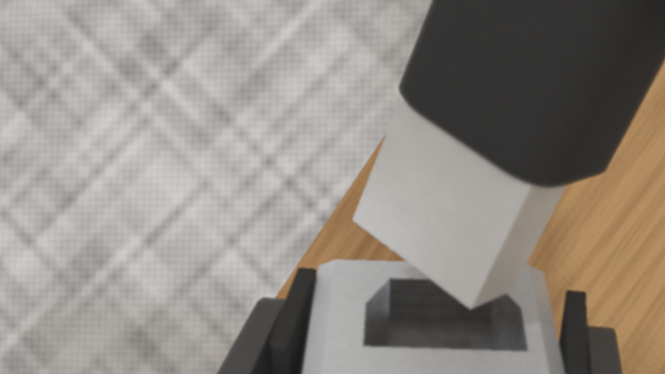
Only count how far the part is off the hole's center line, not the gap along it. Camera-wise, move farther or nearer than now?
Nearer

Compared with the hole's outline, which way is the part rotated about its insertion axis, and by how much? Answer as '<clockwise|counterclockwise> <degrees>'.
clockwise 38

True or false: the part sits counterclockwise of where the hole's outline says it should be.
False.

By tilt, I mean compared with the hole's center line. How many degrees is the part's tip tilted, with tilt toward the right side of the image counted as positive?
-19°
